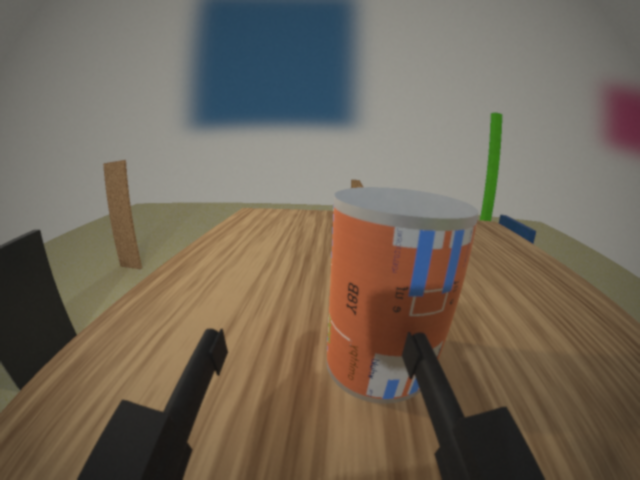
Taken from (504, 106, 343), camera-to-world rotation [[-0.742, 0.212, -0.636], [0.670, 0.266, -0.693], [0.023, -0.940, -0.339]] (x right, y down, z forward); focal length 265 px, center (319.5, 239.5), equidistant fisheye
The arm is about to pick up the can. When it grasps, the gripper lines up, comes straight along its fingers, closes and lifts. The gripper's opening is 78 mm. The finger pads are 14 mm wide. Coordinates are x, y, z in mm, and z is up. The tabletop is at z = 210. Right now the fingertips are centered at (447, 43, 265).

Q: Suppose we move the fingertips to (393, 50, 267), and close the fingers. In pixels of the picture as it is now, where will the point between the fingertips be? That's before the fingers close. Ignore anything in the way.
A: (399, 302)

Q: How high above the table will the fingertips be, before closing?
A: 57 mm

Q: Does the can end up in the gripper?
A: Yes.
